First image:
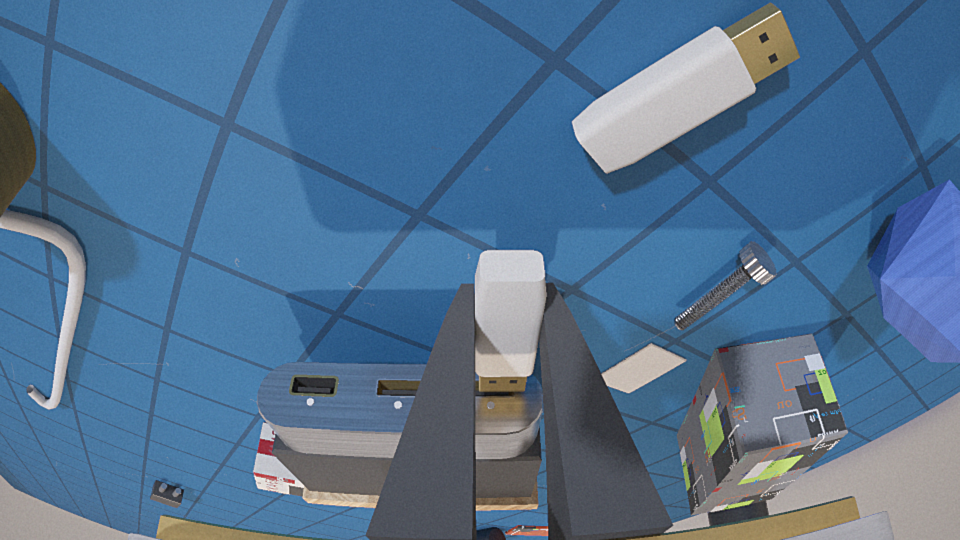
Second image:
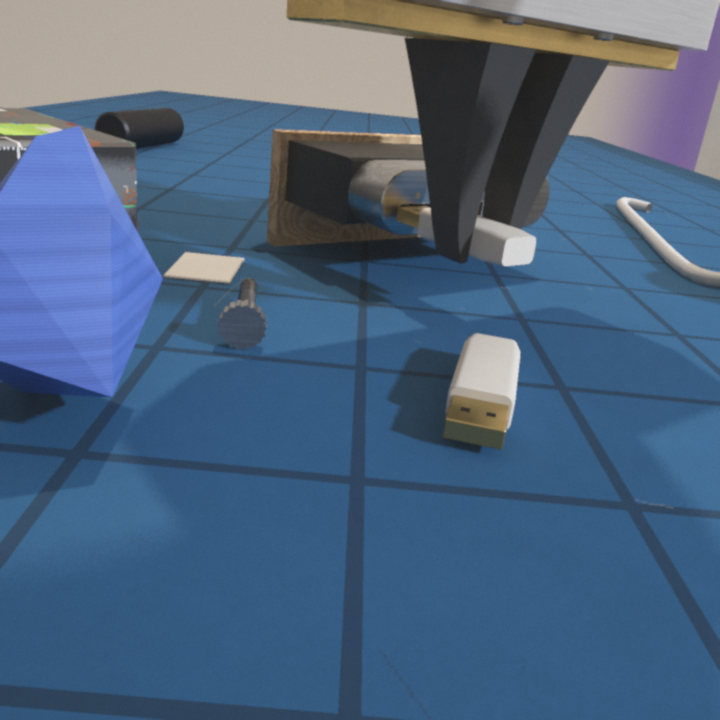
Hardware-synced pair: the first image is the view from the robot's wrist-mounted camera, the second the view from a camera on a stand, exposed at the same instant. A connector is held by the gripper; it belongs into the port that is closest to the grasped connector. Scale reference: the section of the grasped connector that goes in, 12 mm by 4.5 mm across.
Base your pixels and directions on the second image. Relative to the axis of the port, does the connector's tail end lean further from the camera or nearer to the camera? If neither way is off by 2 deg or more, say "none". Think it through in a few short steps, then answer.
If it were straight, the connector would be seen about 42° from end-on
It's seen about 41° from end-on
Its tail end leans 42 - 41 = 1° nearer to the camera, so its tip points further from the camera
Final answer: none
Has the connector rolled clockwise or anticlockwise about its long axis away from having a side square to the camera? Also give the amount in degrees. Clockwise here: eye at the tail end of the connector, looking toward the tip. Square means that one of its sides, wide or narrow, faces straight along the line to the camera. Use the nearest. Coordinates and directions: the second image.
Anticlockwise, 16 deg
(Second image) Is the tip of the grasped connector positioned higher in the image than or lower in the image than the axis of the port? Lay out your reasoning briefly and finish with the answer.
Tip at (411, 213), port at (415, 211)
Gap along the axis ≈ 1.8 mm
Pushed straight in, it lands at (407, 212)
Its miss has a component of 3.0 px toward the bottom of the picture
Scale that way ≈ 3.12 px/mm
Offset = 3.0 / 3.12 = 1.0 mm
Final answer: Lower
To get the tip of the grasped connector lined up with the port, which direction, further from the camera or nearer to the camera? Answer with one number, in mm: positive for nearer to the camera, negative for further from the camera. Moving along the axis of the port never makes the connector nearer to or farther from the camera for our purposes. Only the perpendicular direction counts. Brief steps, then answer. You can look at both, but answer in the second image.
The second image: tip at (411, 213), port at (415, 211)
The first image: tip at (501, 384), port at (490, 388)
Let g be the gap along the axis, d the offset away from the second image's camera, and s the offset downward in the second image
s ≈ 1.0 mm
In the second image it looks -0.9 mm out along the axis: 0.67 g + 0.75 d = -0.9
In the first image it looks 3.0 mm across the axis (right is positive): -0.97 d + 0.25 s = 3.0
Solving: g = 1.8 mm, d = -2.8 mm
Final answer: -2.8
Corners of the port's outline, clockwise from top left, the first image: (467, 380), (513, 380), (513, 395), (467, 396)
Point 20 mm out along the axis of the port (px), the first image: (491, 348)
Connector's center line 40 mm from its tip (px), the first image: (509, 291)
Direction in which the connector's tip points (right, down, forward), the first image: [-0.01, 0.65, 0.76]
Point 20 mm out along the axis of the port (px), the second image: (455, 225)
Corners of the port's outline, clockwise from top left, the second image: (401, 204), (430, 203), (428, 218), (399, 219)
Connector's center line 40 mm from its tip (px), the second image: (498, 243)
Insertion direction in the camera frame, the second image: [-0.57, -0.37, 0.73]
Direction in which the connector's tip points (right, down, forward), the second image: [-0.56, -0.36, 0.74]
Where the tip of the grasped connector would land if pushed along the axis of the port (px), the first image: (501, 387)
